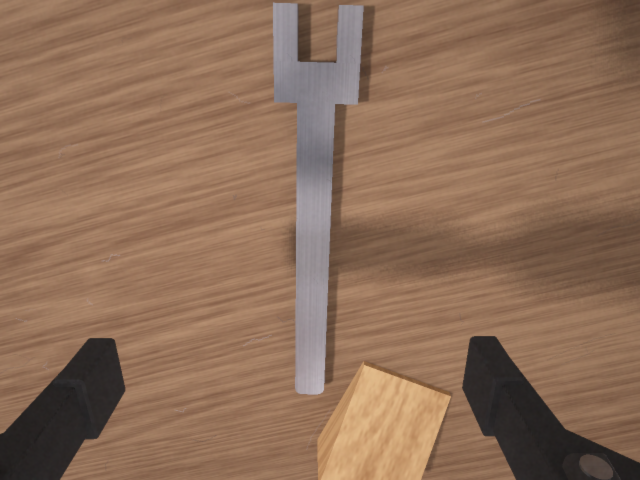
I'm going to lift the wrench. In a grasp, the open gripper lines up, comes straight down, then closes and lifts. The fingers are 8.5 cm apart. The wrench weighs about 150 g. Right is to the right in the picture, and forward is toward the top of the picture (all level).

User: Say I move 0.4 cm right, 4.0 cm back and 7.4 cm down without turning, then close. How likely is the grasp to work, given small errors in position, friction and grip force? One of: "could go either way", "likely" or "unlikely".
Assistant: likely
